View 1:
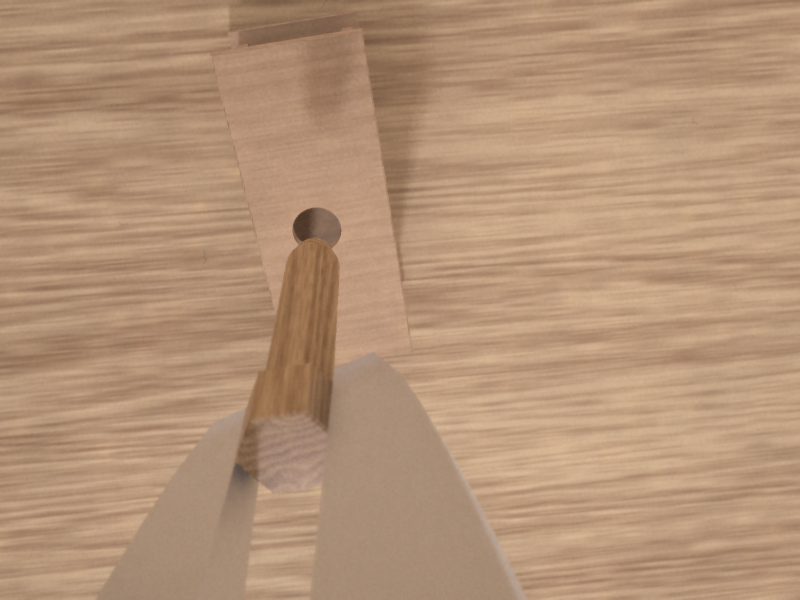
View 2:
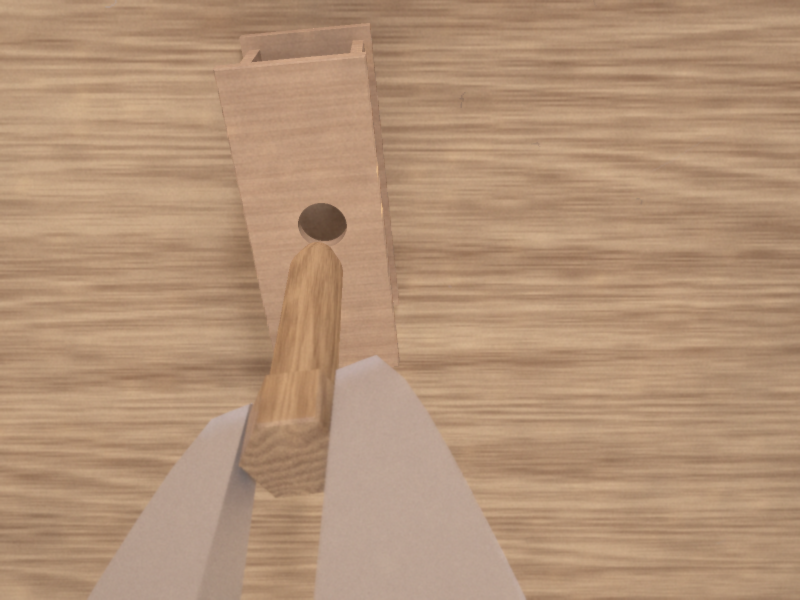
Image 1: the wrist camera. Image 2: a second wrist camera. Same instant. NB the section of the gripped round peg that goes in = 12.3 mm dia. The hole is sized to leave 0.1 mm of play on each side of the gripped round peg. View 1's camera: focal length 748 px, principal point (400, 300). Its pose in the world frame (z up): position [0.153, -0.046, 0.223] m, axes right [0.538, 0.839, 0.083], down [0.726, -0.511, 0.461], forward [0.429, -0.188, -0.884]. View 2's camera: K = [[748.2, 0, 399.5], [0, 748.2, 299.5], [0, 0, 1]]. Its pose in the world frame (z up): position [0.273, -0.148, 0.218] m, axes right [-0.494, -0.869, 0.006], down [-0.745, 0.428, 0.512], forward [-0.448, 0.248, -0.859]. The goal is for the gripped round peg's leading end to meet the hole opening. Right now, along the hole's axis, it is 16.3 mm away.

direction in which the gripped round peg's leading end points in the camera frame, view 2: [-0.05, -0.49, 0.87]

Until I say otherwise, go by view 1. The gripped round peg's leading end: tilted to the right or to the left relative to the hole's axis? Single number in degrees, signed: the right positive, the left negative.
2

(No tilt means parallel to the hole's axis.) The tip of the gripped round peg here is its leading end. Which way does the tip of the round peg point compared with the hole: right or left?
Right

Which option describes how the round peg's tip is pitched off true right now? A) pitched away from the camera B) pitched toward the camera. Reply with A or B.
B
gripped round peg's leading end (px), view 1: (314, 253)
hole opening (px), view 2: (322, 225)

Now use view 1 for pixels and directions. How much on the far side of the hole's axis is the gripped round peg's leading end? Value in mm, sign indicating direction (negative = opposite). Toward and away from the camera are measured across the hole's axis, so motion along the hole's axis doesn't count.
-0.7

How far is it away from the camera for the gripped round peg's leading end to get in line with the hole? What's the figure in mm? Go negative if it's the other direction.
0.7
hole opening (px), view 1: (316, 230)
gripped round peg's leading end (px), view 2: (317, 257)
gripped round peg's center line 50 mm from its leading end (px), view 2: (303, 378)
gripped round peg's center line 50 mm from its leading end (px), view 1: (299, 373)
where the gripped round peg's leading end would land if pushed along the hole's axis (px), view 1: (315, 227)
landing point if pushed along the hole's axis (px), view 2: (323, 228)
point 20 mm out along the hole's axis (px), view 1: (315, 262)
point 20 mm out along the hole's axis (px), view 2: (315, 261)

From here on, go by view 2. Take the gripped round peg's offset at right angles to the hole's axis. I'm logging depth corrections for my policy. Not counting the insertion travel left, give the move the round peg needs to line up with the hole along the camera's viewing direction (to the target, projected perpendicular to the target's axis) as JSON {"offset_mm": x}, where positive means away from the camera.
{"offset_mm": -0.7}

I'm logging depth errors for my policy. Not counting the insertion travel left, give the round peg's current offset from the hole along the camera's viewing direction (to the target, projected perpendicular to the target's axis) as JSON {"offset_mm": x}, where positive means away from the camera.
{"offset_mm": 0.7}
